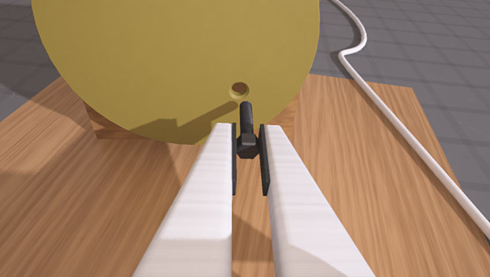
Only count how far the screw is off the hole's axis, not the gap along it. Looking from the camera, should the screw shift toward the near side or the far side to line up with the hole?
Near side
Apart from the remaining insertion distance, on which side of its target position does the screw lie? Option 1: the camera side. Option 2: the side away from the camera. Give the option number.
2
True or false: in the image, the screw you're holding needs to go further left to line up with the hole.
True
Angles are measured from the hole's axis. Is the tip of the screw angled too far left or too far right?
Too far right
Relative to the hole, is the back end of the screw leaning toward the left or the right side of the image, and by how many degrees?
Toward the left side, 2 degrees
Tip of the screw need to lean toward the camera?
No
